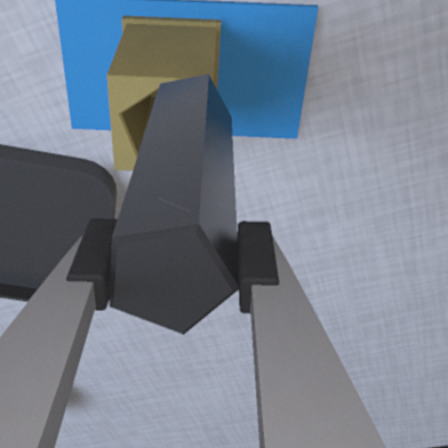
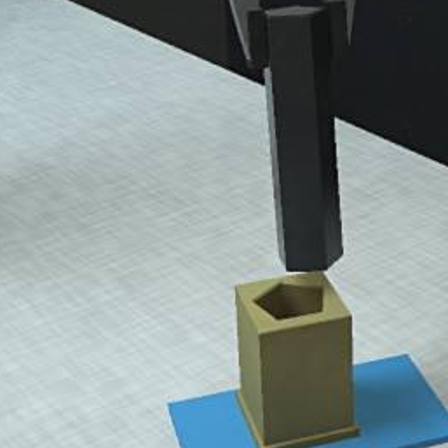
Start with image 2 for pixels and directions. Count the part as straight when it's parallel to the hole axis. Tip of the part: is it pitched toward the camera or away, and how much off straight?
Toward, 8.3°
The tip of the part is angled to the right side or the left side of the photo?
It is angled to the right side.
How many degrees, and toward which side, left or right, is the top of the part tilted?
2.2 degrees, left
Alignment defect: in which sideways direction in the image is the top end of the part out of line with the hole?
Left
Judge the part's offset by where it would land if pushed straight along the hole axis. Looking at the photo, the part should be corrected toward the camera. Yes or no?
Yes
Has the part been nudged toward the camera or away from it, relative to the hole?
Away from it
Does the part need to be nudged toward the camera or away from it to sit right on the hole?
Toward it
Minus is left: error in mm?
8 mm
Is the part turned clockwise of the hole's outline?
Yes.
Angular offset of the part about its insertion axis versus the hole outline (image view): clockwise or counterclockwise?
clockwise
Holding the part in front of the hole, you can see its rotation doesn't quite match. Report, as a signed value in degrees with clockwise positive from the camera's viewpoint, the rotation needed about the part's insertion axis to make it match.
-22.9 degrees
